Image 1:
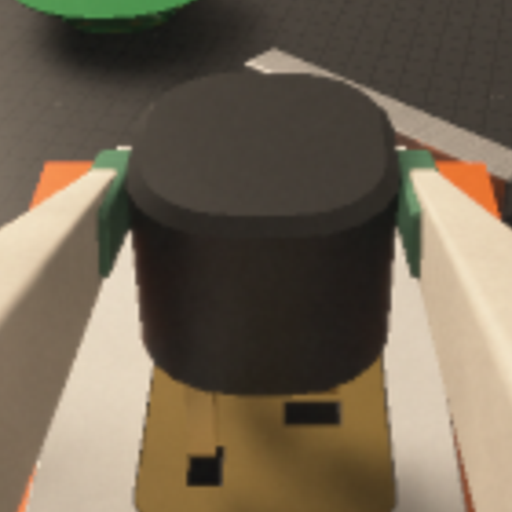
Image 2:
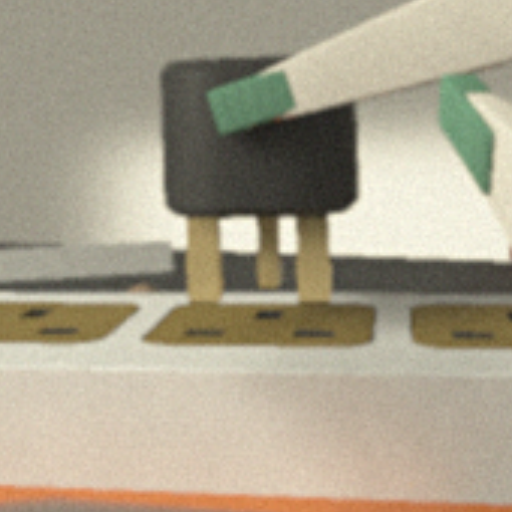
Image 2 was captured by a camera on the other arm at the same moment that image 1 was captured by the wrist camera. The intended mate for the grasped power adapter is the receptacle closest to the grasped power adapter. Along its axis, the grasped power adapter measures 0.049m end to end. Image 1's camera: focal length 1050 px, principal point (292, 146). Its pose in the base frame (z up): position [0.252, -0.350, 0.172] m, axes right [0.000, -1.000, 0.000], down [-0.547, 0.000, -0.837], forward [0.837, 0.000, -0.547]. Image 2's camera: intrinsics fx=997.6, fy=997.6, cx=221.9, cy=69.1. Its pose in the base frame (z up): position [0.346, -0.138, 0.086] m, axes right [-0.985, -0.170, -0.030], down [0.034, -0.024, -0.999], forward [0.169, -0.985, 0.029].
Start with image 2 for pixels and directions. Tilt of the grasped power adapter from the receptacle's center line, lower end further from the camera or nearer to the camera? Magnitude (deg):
nearer, 0.2°
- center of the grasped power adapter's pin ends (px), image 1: (267, 388)
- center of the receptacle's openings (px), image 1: (267, 412)
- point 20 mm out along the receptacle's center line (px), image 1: (265, 322)
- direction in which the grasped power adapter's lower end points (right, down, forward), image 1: [0.00, 0.84, 0.55]
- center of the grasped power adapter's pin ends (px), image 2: (265, 292)
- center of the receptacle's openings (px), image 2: (264, 322)
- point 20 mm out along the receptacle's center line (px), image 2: (261, 226)
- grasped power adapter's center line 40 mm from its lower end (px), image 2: (259, 101)
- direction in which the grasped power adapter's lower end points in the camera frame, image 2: [0.03, 1.00, -0.03]
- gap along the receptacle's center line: 6 mm
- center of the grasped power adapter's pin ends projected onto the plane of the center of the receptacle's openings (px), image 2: (266, 322)
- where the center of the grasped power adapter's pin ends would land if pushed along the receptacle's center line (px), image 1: (267, 414)
